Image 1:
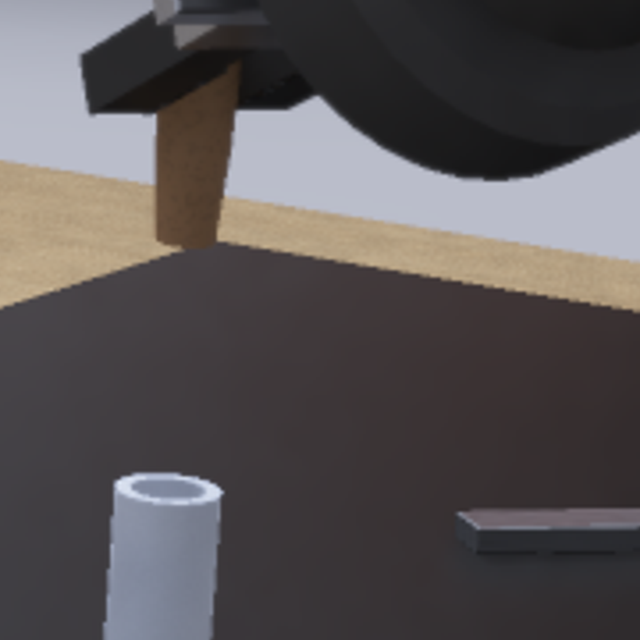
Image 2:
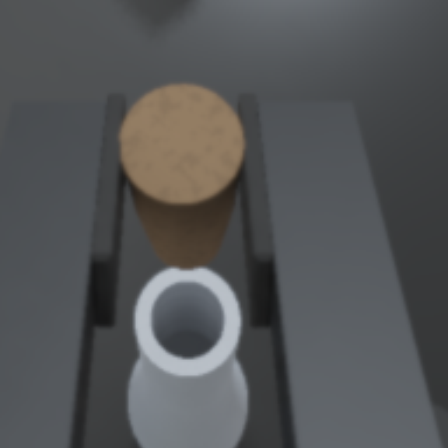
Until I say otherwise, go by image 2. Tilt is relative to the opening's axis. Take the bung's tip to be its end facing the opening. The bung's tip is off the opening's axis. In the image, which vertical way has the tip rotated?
Up
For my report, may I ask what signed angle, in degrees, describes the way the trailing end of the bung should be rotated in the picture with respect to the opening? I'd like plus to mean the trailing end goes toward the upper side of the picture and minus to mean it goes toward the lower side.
+3°
